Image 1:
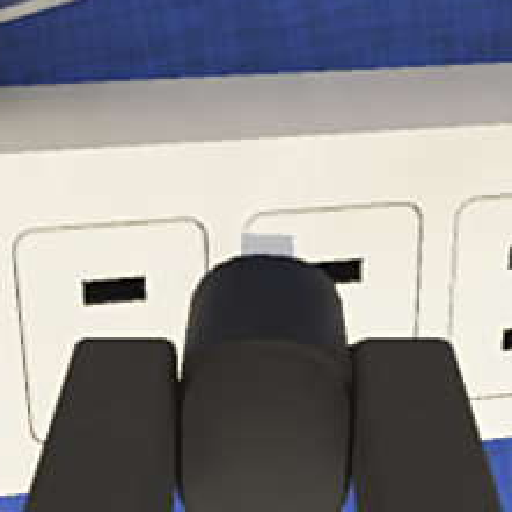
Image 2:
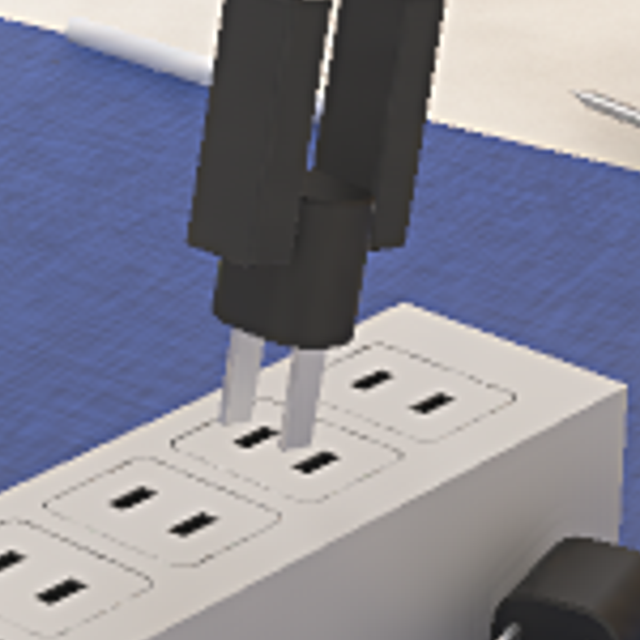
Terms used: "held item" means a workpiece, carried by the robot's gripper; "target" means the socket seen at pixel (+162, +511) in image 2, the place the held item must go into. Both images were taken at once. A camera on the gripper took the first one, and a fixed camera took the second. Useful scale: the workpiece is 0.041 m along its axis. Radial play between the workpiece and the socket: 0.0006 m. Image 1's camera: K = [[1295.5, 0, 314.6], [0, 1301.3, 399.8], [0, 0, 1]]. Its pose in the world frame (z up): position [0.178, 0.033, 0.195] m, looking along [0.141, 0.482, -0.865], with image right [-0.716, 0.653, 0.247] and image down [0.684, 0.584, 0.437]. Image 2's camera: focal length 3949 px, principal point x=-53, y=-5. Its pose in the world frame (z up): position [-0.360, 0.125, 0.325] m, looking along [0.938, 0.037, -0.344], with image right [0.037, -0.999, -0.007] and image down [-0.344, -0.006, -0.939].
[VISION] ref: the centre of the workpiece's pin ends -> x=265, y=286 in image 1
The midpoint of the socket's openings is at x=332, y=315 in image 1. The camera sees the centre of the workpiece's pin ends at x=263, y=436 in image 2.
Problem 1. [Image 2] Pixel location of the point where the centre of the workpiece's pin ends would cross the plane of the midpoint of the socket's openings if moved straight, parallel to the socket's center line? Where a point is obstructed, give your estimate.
x=262, y=506
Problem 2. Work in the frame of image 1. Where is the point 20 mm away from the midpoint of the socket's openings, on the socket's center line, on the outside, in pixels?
x=374, y=376
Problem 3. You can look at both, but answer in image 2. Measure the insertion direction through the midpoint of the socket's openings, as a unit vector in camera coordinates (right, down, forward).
[0.01, 0.94, 0.34]
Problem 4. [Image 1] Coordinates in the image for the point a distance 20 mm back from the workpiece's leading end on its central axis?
x=265, y=355
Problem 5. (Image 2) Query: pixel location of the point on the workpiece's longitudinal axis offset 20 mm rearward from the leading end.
x=283, y=313
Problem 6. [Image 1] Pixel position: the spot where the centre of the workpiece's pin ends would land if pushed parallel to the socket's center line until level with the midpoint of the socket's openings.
x=245, y=253
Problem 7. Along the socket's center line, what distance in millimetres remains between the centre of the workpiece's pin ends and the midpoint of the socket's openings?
12.2 mm
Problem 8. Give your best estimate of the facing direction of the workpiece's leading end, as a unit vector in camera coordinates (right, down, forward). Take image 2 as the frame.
[-0.14, 0.97, 0.19]
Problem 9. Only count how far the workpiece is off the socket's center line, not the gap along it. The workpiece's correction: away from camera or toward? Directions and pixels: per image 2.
Toward the camera.
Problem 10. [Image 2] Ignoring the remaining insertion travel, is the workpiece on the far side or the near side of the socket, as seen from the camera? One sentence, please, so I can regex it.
It is on the far side.
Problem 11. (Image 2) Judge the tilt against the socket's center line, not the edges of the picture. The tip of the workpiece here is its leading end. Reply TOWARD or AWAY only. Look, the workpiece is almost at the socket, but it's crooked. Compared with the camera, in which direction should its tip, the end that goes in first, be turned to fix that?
AWAY
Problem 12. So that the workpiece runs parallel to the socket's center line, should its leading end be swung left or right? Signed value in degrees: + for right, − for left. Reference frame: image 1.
-12.4
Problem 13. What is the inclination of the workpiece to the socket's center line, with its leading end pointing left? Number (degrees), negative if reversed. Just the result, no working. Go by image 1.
-12.4
